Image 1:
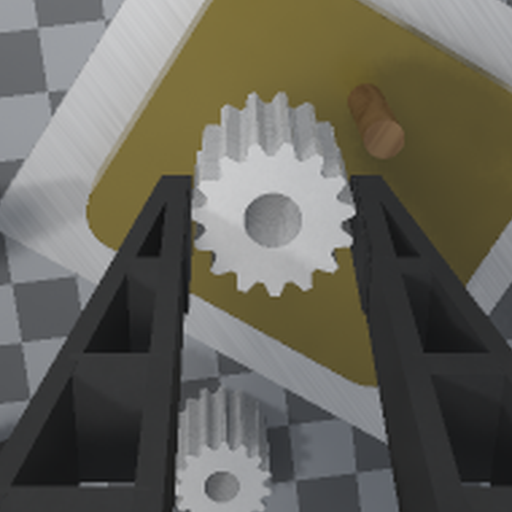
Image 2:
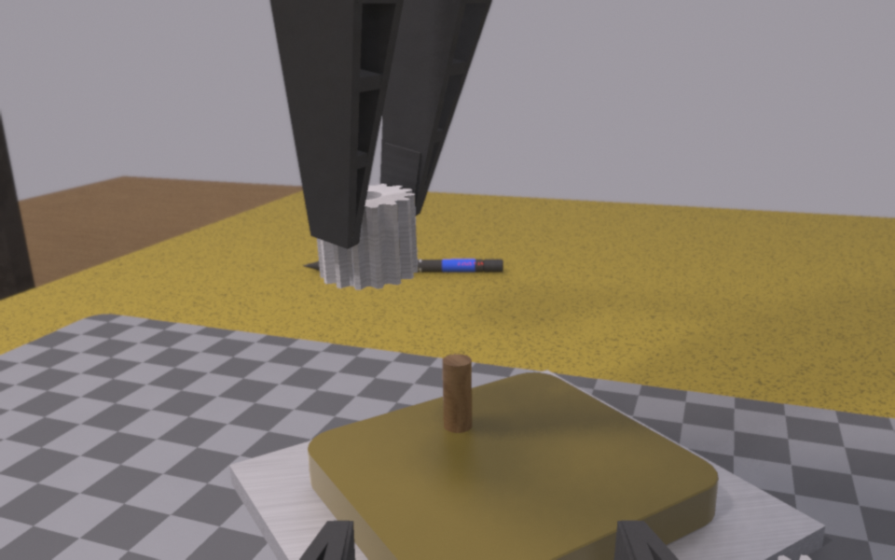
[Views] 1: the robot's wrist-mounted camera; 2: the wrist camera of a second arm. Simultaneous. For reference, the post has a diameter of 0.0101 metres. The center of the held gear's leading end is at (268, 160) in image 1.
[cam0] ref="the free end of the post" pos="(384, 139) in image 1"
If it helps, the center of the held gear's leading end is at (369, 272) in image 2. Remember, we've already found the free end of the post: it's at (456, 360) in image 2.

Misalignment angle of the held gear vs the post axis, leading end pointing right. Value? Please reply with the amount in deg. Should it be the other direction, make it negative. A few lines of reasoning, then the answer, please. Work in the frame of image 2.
Leading end at (369, 272)
10 mm back along its center line: (367, 240)
If it were straight, that would be at (367, 239)
The difference has a component of 0.5 px left
At about 3.41 px/mm, that's 0.5 / 3.41 = 0.1 mm
Its tail end leans asin(0.1 / 10) = 1° that way, so its leading end points right
Answer: 1
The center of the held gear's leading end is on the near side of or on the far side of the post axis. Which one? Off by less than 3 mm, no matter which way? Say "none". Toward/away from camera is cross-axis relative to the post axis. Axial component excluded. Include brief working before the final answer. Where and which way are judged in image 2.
Image 2: leading end at (369, 272), post at (456, 360)
Image 1: leading end at (268, 160), post at (384, 139)
Let g be the gap along the axis, d the offset away from image 2's camera, and s the offset to the right in image 2
s ≈ -27.0 mm
In image 2 it looks 26.4 mm out along the axis: 0.91 g + 0.41 d + 0.02 s = 26.4
In image 1 it looks -22.8 mm across the axis (right is positive): 1.0 d + 0.07 s = -22.8
Solving: g = 39.0 mm, d = -20.9 mm
Answer: near side
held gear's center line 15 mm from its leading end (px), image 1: (271, 196)
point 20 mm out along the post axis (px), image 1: (402, 175)
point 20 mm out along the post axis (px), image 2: (456, 305)
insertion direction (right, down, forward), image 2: [0.02, 0.95, 0.31]
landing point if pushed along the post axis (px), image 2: (375, 390)
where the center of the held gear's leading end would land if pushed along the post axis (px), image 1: (257, 90)
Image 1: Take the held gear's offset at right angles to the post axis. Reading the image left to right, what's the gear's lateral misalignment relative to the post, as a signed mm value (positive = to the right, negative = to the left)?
-25.8 mm
